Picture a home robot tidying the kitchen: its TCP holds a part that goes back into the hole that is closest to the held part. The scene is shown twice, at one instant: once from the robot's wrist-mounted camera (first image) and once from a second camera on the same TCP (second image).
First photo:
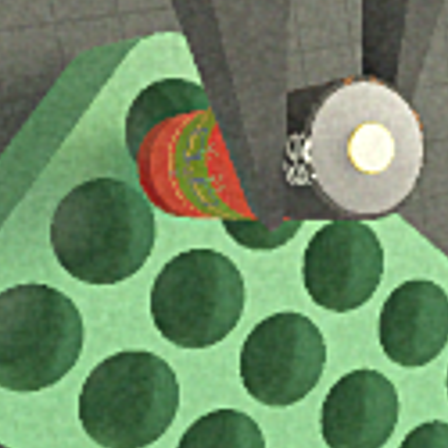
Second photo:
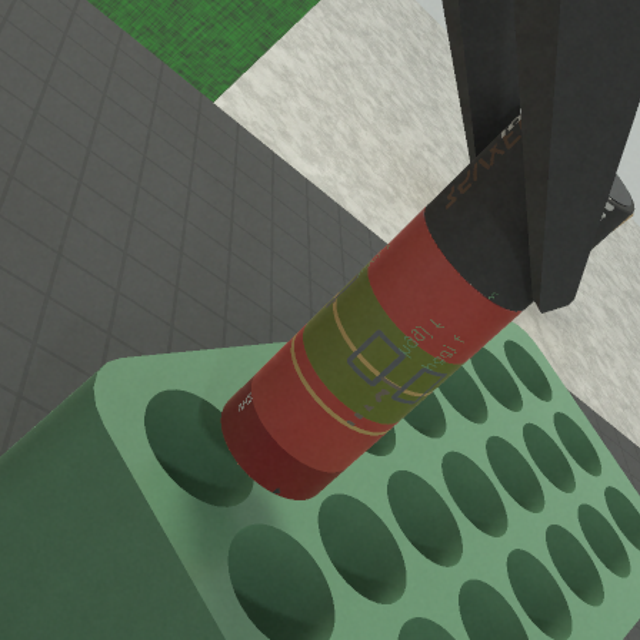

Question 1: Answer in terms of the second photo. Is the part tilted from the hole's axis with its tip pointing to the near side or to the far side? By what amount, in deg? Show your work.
Tip at (273, 447)
50 mm back along its center line: (486, 247)
If it were straight, that would be at (505, 265)
The difference has a component of 3.0 px to the near side
At about 1.92 px/mm, that's 3.0 / 1.92 = 1.6 mm
Its tail end leans asin(1.6 / 50) = 2° that way, so its tip points to the far side
=> 2° to the far side
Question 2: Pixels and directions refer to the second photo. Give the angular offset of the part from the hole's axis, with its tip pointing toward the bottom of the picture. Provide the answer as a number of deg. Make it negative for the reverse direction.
4
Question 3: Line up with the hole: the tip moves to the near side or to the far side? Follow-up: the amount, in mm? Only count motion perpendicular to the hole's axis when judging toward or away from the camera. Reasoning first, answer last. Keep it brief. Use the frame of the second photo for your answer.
The second photo: tip at (273, 447), hole at (201, 446)
The first photo: tip at (185, 166), hole at (175, 130)
Let g be the gap along the axis, d the offset away from the second photo's camera, and s the offset downward in the second photo
s ≈ 7.4 mm
In the second photo it looks 8.5 mm out along the axis: 0.82 g + 0.57 d - 0.01 s = 8.5
In the first photo it looks 2.1 mm out along the axis: 0.36 g + 0.87 d - 0.33 s = 2.1
Solving: g = 9.6 mm, d = 1.3 mm
=> 1.3 mm to the near side
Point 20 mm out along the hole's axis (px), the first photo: (212, 131)
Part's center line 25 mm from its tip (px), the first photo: (236, 161)
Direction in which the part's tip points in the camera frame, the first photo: [-0.47, -0.02, 0.88]
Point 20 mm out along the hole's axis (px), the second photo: (285, 378)
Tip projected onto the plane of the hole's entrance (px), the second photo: (233, 478)
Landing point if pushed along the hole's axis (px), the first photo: (168, 165)
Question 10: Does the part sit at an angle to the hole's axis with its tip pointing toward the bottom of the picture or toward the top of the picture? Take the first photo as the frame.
Down
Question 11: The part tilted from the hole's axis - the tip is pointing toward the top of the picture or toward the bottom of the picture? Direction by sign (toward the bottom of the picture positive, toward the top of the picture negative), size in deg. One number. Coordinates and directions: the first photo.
5
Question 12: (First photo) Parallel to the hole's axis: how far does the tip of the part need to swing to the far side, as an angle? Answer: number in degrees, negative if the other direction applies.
0
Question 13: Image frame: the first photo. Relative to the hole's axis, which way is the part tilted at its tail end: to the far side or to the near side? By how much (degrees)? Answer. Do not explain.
0°
